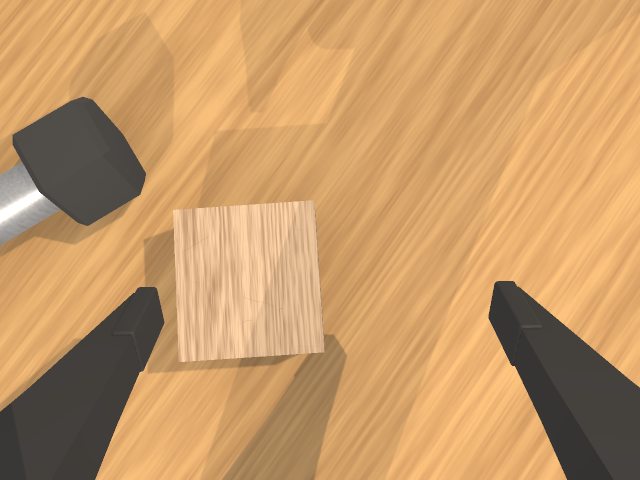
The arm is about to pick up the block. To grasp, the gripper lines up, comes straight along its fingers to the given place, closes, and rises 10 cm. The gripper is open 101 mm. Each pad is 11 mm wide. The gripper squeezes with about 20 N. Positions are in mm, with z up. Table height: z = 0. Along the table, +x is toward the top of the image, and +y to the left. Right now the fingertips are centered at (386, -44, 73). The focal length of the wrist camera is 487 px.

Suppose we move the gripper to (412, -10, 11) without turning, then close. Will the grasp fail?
No

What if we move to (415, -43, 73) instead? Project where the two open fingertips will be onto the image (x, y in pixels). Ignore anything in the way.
(159, 211) and (482, 205)

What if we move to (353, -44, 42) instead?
(187, 393) and (464, 389)

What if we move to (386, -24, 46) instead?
(129, 302) and (407, 298)

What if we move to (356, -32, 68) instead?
(124, 400) and (449, 395)

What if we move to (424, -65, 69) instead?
(233, 187) and (548, 181)
